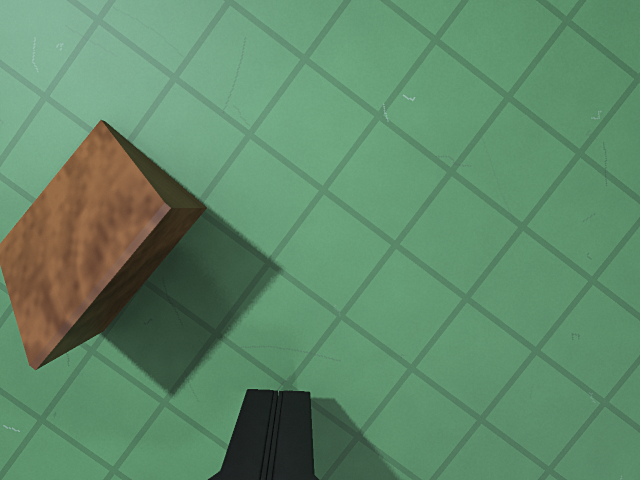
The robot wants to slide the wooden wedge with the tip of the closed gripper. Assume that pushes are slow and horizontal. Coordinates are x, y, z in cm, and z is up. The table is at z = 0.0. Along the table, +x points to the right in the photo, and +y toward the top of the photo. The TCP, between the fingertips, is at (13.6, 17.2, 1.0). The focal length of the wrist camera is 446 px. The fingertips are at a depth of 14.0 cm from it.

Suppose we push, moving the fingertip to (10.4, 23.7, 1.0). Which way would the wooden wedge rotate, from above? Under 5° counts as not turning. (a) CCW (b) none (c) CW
a
